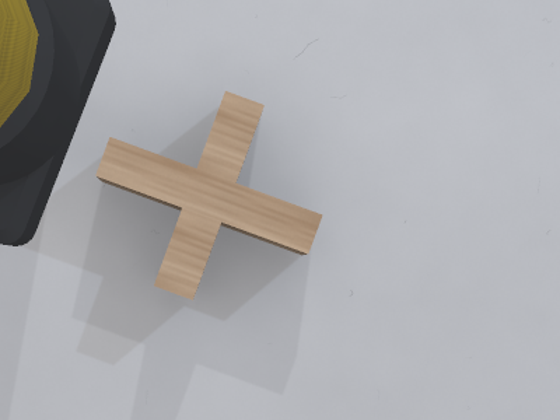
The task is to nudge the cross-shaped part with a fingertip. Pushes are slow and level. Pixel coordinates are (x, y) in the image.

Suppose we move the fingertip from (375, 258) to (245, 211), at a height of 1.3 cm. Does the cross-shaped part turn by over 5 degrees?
No
